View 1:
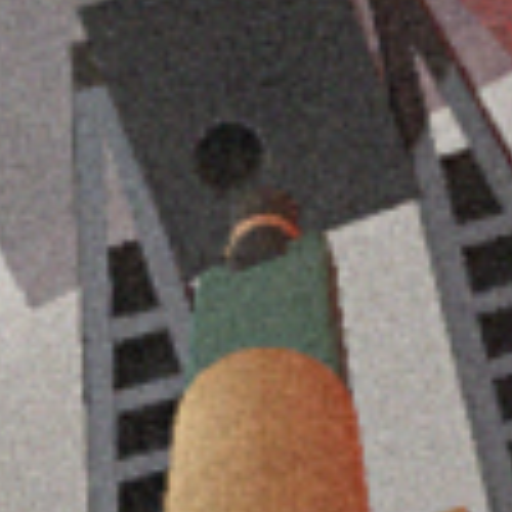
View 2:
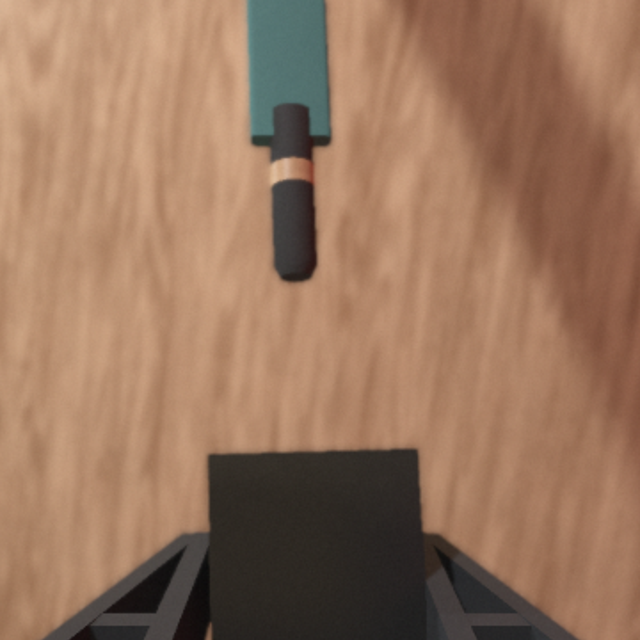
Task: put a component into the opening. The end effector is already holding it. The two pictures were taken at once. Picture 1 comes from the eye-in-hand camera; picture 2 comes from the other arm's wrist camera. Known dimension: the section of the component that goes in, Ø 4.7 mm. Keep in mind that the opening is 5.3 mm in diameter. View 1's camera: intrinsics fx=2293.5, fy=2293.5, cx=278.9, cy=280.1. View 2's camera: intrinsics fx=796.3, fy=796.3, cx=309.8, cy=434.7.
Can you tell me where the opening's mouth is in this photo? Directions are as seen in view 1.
x=231, y=156
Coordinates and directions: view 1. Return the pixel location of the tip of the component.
x=265, y=215
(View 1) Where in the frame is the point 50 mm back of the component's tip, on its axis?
x=267, y=466
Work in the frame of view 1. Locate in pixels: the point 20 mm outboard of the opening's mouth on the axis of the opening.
x=227, y=218
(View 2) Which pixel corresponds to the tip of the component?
x=296, y=278
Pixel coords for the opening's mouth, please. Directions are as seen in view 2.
x=278, y=459
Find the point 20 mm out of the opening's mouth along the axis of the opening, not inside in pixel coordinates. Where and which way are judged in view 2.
x=272, y=269
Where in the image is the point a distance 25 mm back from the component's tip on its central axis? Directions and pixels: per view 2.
x=288, y=52
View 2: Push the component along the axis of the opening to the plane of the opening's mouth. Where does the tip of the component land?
x=302, y=458
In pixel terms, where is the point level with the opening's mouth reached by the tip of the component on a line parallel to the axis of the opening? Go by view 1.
x=264, y=157
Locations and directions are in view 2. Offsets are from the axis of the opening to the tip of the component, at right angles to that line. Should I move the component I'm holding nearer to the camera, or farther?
I should move it farther.
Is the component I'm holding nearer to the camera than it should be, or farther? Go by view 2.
It's nearer than it should be.
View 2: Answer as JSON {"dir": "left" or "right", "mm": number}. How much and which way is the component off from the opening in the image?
{"dir": "right", "mm": 2.4}
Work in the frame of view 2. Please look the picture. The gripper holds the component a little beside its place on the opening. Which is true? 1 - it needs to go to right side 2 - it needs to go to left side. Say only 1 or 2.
2
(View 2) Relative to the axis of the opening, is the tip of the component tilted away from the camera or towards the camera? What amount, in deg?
0°
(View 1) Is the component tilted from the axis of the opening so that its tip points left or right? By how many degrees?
0°
